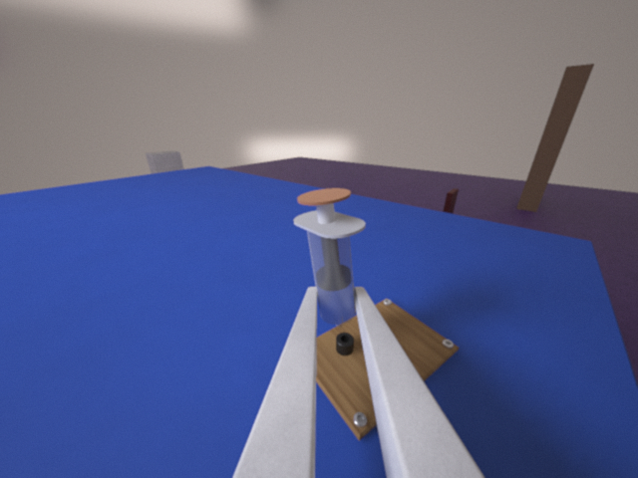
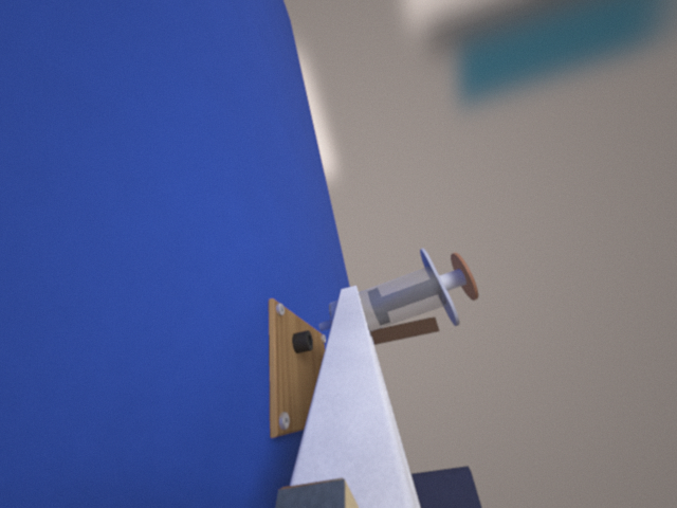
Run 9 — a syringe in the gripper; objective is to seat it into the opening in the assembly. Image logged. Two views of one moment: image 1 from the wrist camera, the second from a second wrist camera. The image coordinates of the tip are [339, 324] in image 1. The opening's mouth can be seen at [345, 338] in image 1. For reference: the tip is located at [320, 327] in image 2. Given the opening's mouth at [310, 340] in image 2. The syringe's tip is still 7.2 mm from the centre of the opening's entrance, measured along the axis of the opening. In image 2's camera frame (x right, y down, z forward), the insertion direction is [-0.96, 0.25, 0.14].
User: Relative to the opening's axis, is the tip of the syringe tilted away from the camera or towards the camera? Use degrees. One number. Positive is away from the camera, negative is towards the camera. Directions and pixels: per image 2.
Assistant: 3
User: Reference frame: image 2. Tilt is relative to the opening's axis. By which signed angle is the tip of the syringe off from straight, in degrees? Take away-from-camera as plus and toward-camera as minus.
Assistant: +3°
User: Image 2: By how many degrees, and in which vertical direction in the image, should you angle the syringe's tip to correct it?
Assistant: 7° up
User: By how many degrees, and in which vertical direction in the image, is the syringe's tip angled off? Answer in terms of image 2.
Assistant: 7° down
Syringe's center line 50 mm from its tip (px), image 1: [331, 261]
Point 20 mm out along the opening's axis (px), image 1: [346, 316]
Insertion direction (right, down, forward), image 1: [0.01, 0.90, 0.43]
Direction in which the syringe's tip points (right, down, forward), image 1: [0.13, 0.91, 0.39]
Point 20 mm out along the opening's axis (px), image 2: [341, 333]
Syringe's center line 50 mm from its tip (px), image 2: [396, 300]
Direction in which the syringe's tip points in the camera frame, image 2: [-0.92, 0.37, 0.15]
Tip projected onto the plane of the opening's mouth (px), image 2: [309, 329]
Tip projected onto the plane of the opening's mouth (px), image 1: [339, 332]
